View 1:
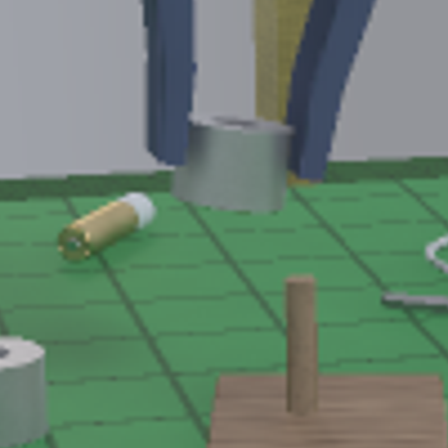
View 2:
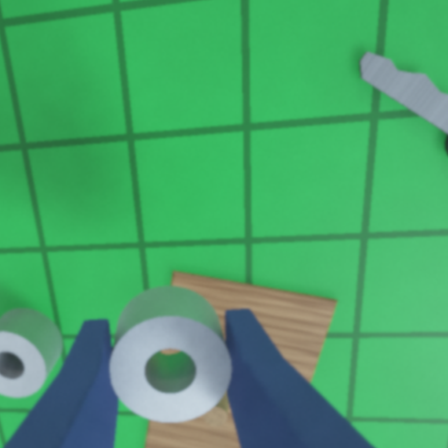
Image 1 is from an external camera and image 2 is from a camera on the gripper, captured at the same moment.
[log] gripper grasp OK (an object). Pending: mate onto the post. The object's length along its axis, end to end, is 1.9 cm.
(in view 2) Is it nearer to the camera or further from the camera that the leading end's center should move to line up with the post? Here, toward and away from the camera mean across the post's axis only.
further
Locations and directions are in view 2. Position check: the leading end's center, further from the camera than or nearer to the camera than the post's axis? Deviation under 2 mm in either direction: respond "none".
nearer
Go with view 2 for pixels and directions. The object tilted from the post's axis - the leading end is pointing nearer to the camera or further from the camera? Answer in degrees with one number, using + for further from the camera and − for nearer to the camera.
4
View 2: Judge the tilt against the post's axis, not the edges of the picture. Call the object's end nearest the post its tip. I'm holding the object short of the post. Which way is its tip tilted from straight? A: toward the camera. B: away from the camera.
B
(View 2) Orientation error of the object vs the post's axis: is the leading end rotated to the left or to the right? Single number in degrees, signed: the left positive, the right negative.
8
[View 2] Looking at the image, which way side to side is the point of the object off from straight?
Left
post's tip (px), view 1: (300, 279)
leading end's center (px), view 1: (227, 201)
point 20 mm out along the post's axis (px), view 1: (299, 192)
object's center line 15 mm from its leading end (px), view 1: (234, 138)
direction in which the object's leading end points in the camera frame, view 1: [-0.13, 0.95, 0.30]
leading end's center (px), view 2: (168, 334)
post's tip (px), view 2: (215, 416)
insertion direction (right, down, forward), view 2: [0.17, -0.41, 0.90]
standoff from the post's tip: 1.07 cm
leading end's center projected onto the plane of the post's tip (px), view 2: (173, 315)
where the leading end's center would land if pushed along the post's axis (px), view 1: (228, 246)
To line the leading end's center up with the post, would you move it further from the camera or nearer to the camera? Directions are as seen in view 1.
nearer
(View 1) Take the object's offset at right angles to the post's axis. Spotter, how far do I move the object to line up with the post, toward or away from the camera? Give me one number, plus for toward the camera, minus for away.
+31.7 mm
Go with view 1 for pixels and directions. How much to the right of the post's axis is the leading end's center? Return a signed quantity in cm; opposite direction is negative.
-1.64
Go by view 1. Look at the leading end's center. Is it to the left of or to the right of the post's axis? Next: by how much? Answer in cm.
left, 1.64 cm
